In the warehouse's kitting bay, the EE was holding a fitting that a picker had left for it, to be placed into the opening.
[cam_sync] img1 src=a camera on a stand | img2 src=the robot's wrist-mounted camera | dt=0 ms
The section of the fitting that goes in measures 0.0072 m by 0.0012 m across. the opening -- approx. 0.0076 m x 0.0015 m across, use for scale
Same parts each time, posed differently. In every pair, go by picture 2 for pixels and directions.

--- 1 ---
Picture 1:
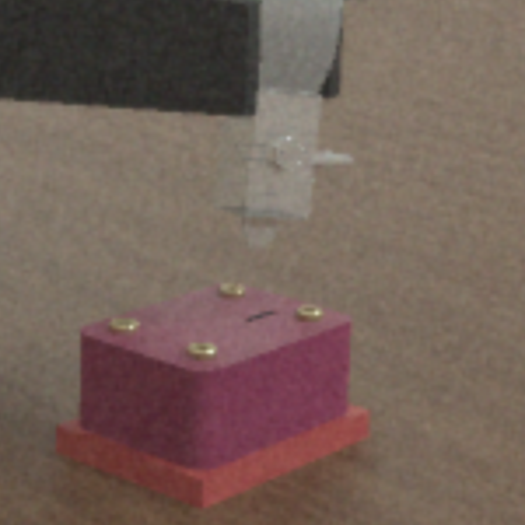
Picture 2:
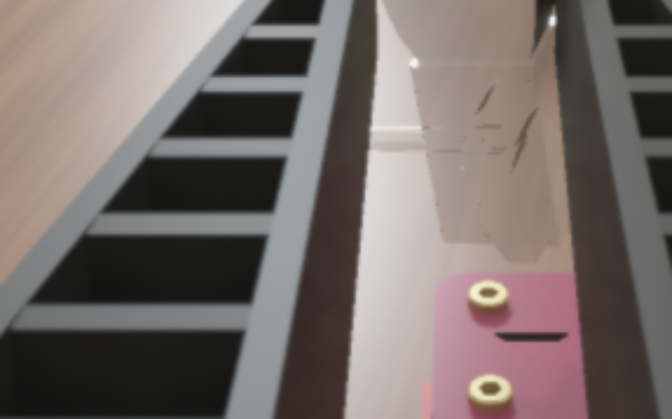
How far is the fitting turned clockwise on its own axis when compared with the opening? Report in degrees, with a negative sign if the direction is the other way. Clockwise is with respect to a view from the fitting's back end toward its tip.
17
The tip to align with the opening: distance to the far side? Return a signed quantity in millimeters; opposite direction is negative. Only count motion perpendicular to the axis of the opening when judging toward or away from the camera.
2
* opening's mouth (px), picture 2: (531,337)
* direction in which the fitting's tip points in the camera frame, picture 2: [0.15, 0.92, 0.37]
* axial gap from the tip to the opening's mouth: 10 mm

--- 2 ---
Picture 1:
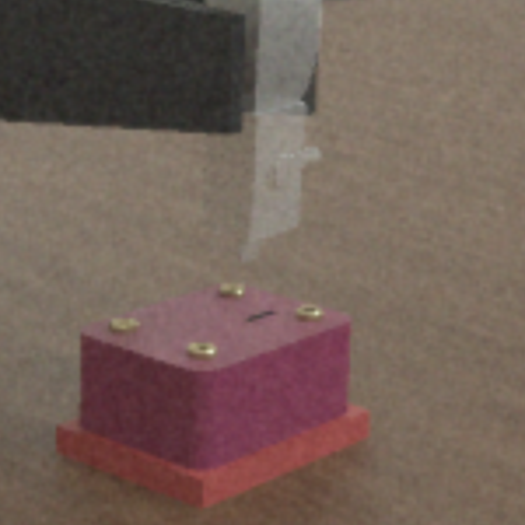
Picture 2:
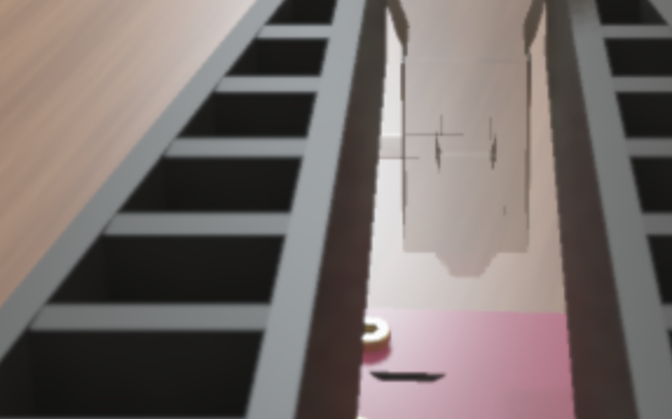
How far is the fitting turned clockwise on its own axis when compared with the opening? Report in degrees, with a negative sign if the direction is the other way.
-3
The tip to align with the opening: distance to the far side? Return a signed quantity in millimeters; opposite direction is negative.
-1
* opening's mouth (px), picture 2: (407,376)
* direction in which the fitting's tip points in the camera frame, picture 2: [0.00, 0.95, 0.30]
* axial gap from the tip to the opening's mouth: 10 mm
